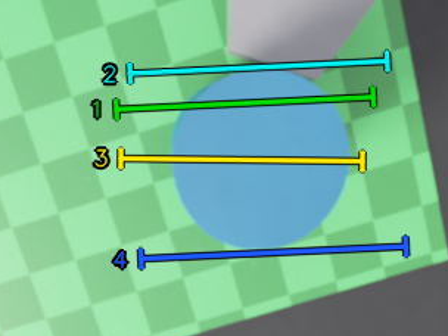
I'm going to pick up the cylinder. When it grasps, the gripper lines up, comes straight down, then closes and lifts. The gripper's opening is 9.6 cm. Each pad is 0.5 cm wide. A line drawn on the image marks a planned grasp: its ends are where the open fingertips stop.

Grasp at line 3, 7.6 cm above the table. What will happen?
It's held firmly, and lifts cleanly.
